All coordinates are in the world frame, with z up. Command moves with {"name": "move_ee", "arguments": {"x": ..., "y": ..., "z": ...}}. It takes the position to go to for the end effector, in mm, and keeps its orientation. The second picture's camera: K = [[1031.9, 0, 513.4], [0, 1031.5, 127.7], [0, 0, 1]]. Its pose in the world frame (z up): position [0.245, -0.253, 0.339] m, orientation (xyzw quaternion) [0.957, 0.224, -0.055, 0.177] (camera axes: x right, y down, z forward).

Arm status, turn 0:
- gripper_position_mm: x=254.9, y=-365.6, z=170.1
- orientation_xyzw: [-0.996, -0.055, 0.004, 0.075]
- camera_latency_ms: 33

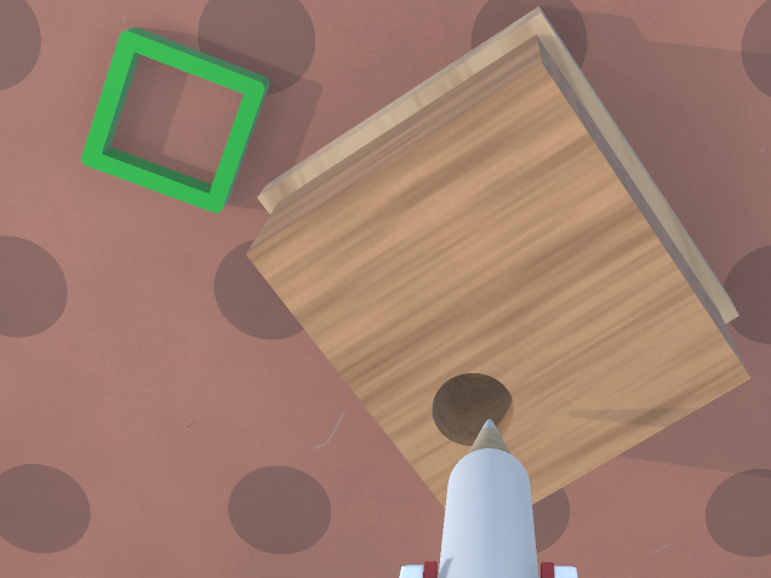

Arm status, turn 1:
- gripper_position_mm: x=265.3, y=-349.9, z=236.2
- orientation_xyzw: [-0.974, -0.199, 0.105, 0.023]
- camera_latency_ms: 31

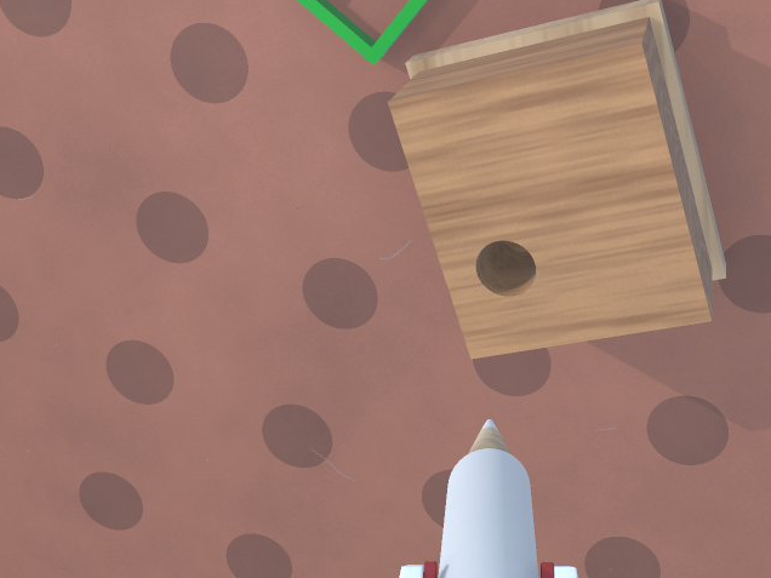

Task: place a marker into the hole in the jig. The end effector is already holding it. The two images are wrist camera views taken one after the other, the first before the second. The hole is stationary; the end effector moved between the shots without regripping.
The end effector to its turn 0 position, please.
{"name": "move_ee", "arguments": {"x": 254.9, "y": -365.6, "z": 170.1}}
